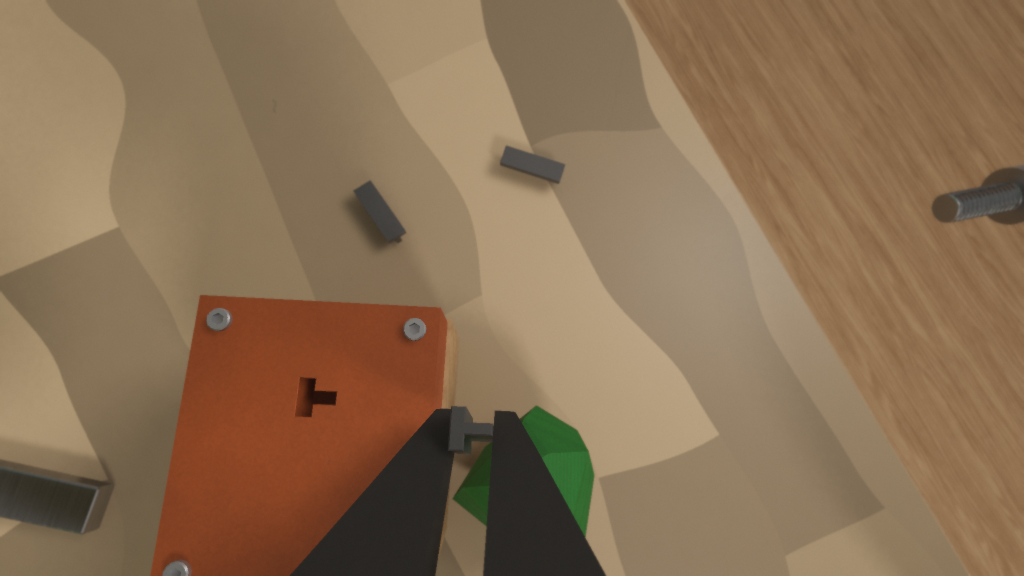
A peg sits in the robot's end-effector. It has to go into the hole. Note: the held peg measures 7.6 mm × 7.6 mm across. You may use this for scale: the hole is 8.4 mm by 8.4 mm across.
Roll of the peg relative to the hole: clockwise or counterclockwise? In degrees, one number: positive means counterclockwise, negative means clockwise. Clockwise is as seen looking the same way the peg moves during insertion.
0
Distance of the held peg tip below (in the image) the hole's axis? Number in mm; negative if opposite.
8.4
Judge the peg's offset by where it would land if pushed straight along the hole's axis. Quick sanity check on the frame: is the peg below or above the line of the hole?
Below
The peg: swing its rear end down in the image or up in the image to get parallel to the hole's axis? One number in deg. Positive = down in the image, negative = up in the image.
7
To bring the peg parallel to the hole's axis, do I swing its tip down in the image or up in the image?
Up
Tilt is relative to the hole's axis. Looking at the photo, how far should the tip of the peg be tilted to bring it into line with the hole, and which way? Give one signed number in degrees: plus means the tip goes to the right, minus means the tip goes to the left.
-2°
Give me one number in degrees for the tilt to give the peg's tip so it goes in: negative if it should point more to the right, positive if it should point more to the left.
+2°
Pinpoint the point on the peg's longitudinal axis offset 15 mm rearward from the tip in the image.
[473, 432]
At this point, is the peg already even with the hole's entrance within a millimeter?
Yes
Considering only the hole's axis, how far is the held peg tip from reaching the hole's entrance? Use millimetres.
0.7 mm
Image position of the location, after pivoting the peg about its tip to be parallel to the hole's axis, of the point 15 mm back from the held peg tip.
[476, 442]
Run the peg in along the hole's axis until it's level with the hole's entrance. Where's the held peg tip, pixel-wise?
[477, 436]
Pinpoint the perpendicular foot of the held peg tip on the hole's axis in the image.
[315, 397]
